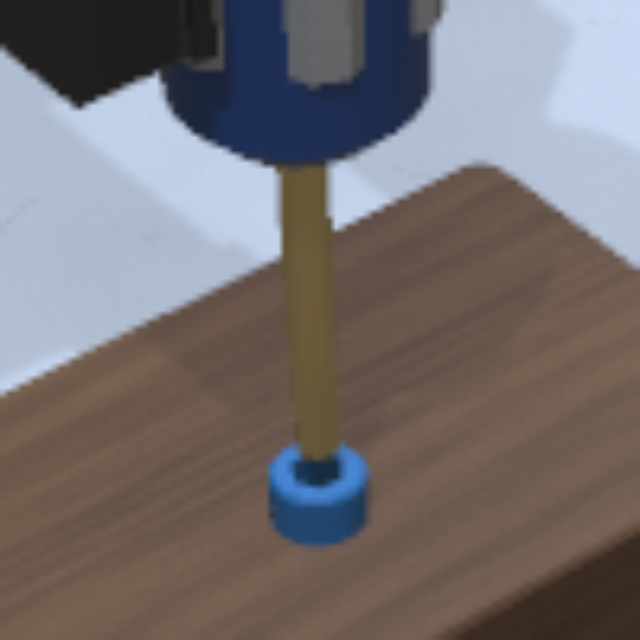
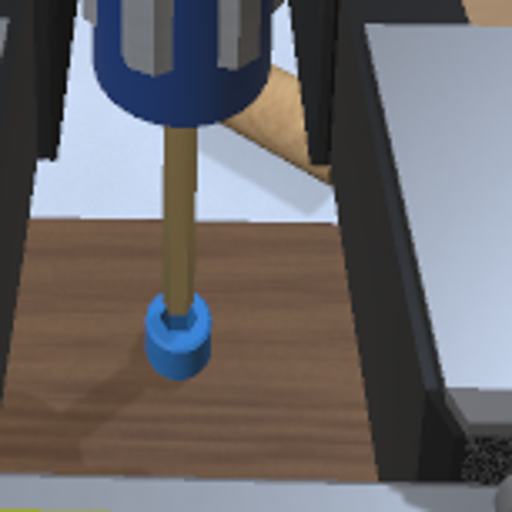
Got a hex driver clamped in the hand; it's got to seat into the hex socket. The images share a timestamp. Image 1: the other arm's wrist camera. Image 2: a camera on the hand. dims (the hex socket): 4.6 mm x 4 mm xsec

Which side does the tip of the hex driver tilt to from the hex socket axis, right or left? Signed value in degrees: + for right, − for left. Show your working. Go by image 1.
Tip at [317, 447]
30 mm back along its center line: [301, 138]
If it were straight, that would be at [301, 138]
The difference has a component of 0.9 px left
At about 13.61 px/mm, that's 0.9 / 13.61 = 0.1 mm
Its top leans asin(0.1 / 30) = 0° that way
=> 0
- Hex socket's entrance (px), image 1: [317, 469]
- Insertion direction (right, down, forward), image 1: [-0.01, 0.71, 0.70]
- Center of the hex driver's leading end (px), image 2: [178, 302]
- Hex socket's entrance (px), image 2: [178, 316]
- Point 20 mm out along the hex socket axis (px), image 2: [180, 183]
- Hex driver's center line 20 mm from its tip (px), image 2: [180, 167]
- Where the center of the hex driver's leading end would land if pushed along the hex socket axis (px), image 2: [177, 316]
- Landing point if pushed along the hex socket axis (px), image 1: [318, 469]
